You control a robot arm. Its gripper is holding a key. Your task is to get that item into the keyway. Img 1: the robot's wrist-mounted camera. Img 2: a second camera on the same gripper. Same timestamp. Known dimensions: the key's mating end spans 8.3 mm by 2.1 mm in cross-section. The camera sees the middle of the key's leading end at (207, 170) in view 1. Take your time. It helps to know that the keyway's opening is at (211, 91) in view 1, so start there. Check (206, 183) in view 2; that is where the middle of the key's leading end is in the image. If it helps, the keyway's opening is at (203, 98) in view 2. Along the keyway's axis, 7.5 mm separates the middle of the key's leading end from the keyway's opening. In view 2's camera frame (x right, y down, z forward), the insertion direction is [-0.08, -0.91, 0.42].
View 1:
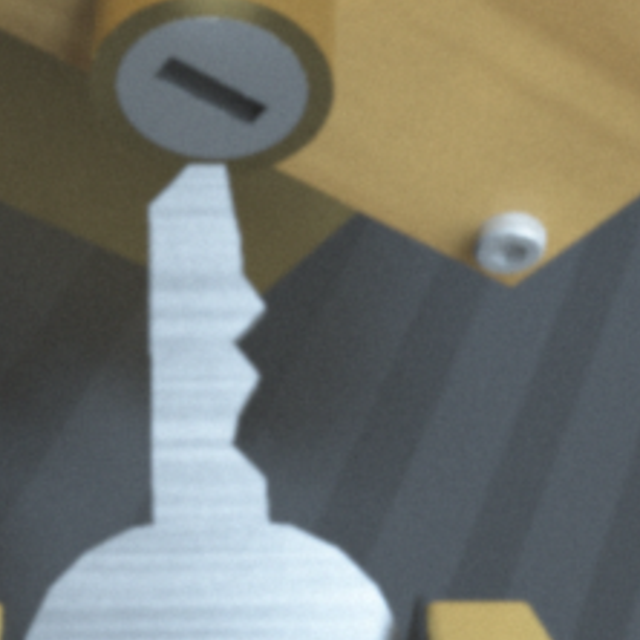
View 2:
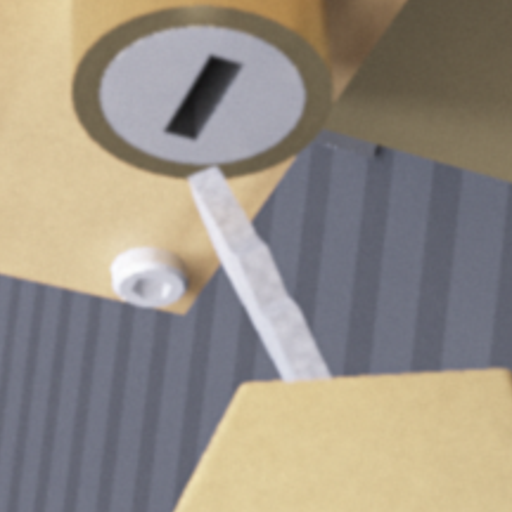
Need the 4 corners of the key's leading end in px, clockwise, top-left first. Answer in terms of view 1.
(190, 165), (224, 165), (224, 175), (190, 176)

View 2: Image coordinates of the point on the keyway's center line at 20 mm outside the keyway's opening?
(212, 334)

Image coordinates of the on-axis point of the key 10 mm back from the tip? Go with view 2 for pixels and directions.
(260, 285)

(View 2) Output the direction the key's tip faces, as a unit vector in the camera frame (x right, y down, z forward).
[-0.41, -0.79, 0.46]

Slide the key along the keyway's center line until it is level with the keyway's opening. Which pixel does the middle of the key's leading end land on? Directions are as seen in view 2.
(202, 98)

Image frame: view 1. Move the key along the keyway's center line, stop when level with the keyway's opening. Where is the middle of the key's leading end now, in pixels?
(212, 91)

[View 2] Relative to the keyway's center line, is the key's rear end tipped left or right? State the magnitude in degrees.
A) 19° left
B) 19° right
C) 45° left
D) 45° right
B

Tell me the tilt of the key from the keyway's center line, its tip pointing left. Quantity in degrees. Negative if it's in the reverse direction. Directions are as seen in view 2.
19

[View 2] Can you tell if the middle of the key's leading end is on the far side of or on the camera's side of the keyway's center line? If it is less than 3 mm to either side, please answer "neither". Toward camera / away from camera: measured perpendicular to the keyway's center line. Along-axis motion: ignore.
neither

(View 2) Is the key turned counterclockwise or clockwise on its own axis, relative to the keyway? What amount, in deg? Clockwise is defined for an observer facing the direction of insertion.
34° counterclockwise

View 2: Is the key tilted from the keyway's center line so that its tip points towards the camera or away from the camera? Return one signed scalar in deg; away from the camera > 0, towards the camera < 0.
7

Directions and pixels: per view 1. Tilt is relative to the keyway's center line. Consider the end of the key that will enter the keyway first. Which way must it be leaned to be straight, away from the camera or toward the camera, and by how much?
Away from the camera, 20°

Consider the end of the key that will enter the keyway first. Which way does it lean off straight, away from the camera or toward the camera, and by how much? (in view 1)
Toward the camera, 20°
